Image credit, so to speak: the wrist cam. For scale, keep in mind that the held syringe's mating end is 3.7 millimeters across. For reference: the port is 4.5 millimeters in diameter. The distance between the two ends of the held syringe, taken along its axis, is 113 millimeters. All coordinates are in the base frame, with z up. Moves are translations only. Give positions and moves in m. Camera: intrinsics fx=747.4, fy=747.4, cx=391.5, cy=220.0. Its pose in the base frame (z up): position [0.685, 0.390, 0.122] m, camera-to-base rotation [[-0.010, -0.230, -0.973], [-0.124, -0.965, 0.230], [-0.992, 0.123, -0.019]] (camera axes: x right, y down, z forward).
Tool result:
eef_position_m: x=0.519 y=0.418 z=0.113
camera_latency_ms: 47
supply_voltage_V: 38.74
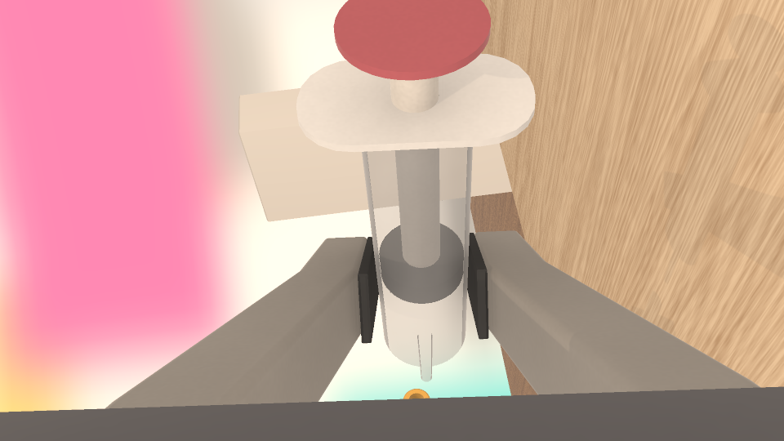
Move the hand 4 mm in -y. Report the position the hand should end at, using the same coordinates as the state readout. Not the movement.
x=0.519 y=0.414 z=0.113
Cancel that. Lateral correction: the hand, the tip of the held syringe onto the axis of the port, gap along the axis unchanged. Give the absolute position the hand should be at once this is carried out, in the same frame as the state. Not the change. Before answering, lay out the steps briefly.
Now at x=0.519 y=0.418 z=0.113
Move by x=0.000 y=-0.001 z=0.003
x: 0.519 + 0.000 = 0.519
y: 0.418 - 0.001 = 0.417
z: 0.113 + 0.003 = 0.116
Answer: x=0.519 y=0.417 z=0.116
